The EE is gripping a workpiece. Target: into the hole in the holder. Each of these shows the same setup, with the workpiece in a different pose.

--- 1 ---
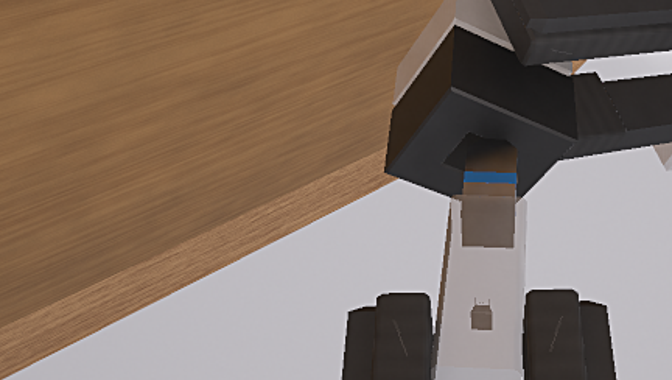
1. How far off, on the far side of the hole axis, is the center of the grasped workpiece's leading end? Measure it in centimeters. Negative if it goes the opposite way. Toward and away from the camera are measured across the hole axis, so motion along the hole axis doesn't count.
-0.30
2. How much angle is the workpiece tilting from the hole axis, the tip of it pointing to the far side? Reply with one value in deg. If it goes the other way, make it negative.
2
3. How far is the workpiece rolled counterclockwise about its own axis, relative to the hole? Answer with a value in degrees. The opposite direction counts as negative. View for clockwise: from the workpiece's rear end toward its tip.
31
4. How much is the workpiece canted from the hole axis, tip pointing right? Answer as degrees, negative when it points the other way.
3
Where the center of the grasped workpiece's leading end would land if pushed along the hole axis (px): (494, 145)

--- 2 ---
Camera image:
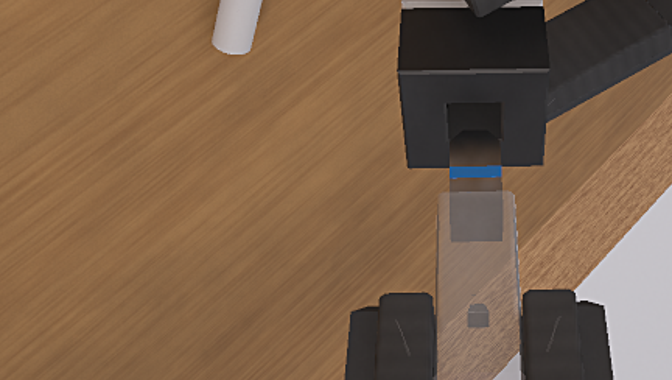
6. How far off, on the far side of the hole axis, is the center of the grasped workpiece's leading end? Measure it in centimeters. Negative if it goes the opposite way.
0.00
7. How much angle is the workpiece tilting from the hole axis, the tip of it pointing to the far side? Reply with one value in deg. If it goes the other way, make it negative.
0
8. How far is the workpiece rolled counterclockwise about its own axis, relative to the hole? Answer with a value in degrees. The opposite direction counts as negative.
0
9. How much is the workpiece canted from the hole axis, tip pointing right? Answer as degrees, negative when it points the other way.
0
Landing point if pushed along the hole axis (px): (474, 123)

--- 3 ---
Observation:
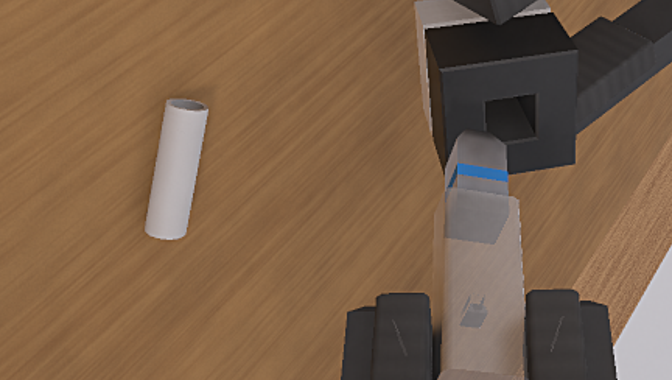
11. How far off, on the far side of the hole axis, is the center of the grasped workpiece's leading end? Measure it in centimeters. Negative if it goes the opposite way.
-0.45
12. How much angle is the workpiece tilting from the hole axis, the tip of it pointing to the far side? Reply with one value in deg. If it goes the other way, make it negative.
-11
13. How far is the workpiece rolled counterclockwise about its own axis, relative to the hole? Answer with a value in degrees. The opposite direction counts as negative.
-16
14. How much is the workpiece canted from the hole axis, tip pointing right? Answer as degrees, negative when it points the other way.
15
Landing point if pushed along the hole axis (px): (465, 114)

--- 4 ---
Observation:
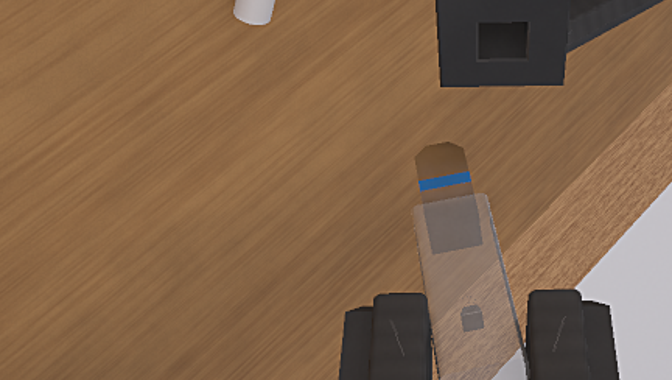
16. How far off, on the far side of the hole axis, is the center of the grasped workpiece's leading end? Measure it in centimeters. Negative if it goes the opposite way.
0.13
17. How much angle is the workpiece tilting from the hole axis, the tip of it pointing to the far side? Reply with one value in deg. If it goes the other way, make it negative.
5
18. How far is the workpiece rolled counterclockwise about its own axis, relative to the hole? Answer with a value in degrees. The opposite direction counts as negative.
4
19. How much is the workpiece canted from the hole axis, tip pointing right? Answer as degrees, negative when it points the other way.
-9
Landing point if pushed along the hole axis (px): (440, 48)

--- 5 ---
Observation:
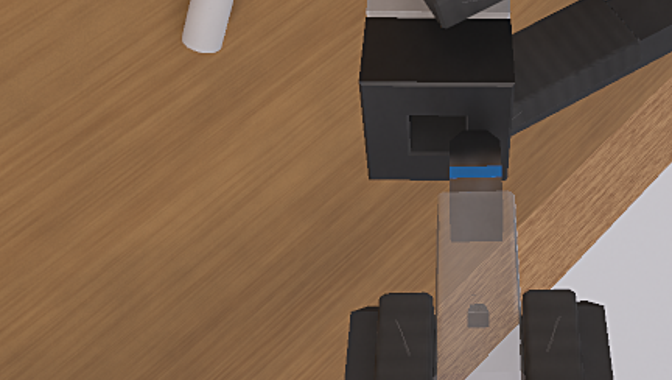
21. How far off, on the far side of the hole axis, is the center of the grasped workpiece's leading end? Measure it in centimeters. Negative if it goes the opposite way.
0.02
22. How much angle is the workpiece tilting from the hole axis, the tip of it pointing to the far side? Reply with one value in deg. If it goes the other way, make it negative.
0
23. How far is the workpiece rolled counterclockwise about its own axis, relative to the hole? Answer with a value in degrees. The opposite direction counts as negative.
2
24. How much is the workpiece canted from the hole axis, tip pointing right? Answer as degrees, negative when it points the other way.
0
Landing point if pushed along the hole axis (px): (474, 137)
